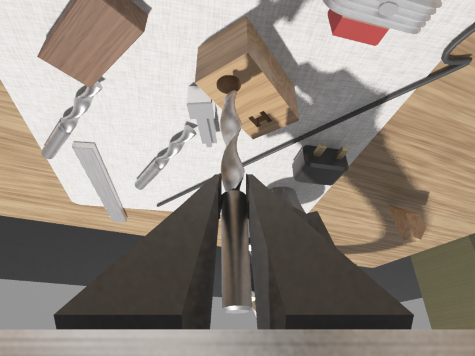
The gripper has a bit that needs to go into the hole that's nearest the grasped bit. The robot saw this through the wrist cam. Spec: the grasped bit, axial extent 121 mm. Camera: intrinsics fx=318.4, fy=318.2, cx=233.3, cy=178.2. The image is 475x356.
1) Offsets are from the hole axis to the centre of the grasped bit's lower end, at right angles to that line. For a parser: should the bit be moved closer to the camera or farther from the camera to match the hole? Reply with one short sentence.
It should be moved farther from the camera.
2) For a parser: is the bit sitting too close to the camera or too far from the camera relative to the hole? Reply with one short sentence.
It is too close to the camera.
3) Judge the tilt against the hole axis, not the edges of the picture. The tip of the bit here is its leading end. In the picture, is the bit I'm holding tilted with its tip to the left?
Yes
